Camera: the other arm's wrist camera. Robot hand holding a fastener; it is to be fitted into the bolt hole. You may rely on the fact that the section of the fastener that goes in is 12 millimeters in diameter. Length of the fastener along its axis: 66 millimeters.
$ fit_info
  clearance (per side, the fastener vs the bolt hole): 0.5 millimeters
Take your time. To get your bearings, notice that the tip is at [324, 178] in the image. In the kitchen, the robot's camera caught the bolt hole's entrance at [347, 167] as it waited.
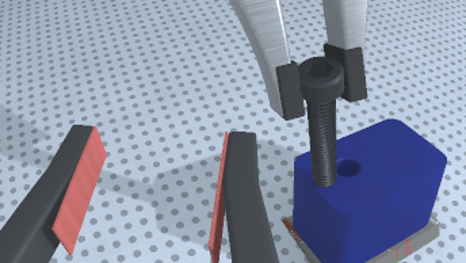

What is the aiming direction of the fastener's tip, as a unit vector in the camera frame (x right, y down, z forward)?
[0.10, 0.77, 0.63]
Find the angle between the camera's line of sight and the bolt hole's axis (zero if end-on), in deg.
48
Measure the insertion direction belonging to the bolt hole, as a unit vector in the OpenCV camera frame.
[0.01, 0.86, 0.52]
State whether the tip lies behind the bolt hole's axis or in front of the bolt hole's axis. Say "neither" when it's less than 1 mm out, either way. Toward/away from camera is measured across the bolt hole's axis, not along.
in front
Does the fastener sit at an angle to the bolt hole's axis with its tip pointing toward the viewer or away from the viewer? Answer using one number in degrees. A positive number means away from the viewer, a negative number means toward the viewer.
9
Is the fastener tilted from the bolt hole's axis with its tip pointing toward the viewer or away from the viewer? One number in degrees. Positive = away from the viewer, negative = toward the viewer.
9
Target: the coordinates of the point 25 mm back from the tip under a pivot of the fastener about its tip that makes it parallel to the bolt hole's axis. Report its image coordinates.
[327, 137]
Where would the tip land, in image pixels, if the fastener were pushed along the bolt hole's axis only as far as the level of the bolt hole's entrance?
[324, 180]
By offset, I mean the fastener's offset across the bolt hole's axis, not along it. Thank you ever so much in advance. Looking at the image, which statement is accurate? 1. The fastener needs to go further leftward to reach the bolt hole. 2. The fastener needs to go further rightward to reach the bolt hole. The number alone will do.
2
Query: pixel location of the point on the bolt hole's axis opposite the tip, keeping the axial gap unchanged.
[347, 165]
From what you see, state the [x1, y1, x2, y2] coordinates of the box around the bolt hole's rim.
[334, 158, 360, 176]
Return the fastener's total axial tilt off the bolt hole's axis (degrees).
10
